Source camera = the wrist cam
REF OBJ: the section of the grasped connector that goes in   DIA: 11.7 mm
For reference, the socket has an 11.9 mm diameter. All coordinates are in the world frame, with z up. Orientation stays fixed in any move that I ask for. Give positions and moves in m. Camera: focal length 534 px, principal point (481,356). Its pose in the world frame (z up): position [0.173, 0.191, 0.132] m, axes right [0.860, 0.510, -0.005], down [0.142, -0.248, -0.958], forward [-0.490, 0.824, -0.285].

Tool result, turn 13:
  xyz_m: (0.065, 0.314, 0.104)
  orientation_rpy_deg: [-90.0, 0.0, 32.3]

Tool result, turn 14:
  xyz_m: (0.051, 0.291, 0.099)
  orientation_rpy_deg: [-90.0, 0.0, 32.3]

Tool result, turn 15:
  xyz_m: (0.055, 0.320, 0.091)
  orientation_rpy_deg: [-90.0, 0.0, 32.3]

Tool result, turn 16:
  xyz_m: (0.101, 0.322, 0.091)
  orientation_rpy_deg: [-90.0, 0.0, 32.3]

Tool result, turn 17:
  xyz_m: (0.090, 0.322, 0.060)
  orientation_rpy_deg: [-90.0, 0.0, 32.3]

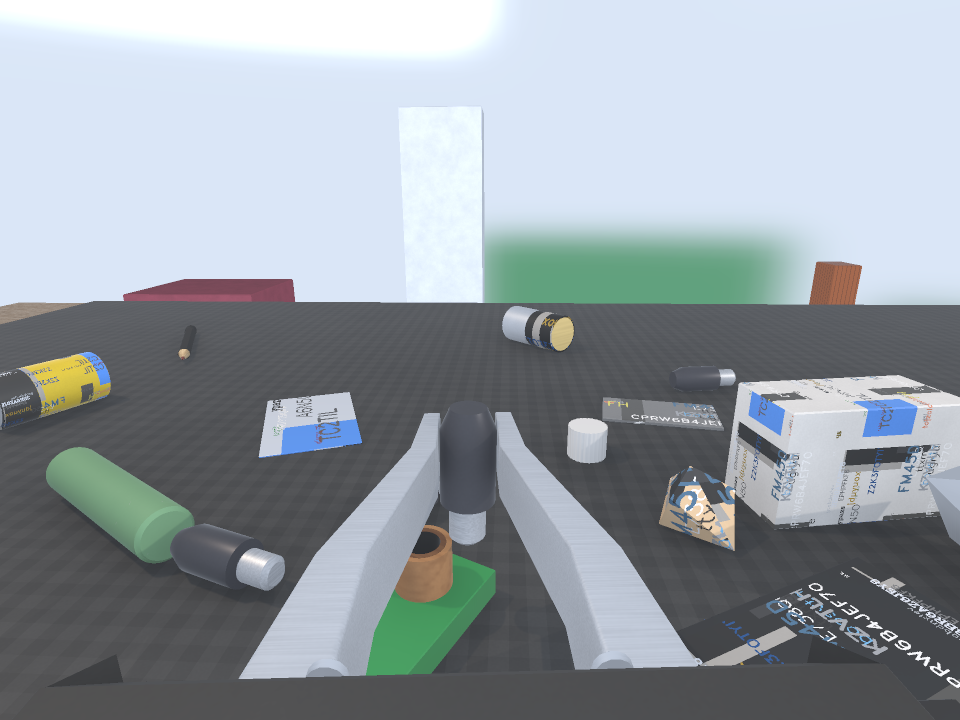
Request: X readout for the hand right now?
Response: 0.090
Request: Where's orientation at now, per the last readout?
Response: [-90.0, 0.0, 32.3]
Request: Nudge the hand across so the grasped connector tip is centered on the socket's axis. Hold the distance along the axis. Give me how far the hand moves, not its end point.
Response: (-0.014, -0.006, 0.000)
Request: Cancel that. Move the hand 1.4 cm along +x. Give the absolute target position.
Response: (0.104, 0.322, 0.060)
